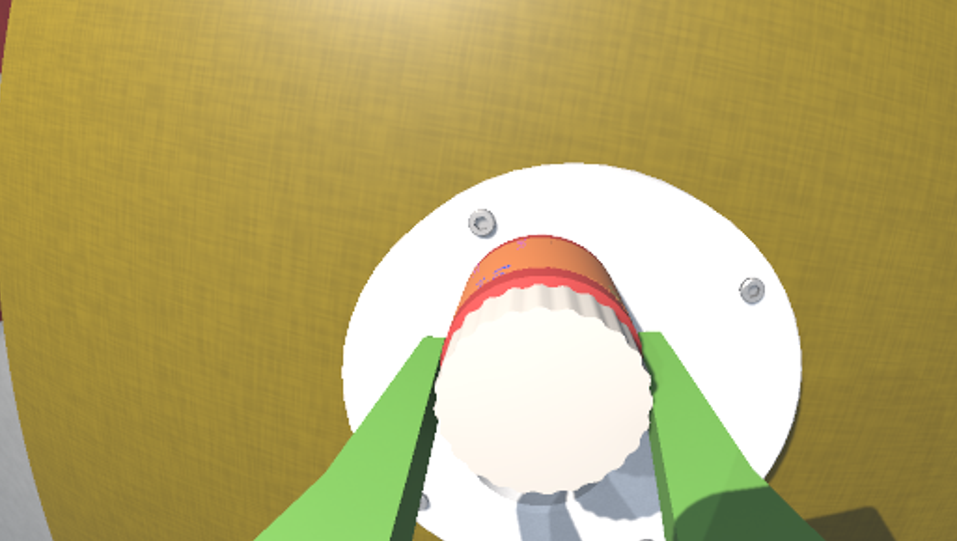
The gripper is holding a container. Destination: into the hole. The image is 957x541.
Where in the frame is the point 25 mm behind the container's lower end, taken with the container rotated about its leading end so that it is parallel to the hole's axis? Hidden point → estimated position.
[536, 347]

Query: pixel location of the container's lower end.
[539, 307]

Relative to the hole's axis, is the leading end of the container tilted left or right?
left

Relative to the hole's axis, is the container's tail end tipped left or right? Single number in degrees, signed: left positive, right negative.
-2

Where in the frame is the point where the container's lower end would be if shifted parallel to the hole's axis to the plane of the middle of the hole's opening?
[540, 305]

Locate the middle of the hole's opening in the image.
[539, 453]

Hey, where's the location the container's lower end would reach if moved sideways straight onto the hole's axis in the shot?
[538, 456]

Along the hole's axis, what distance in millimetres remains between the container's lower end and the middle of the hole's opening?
2 mm

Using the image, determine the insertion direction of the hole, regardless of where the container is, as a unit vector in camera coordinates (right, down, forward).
[0.02, -0.10, 0.99]

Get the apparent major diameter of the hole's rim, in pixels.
148

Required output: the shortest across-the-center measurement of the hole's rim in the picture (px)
118

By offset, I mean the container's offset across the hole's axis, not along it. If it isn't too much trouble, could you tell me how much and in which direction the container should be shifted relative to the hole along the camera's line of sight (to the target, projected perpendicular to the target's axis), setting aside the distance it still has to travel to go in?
44 mm away from the camera
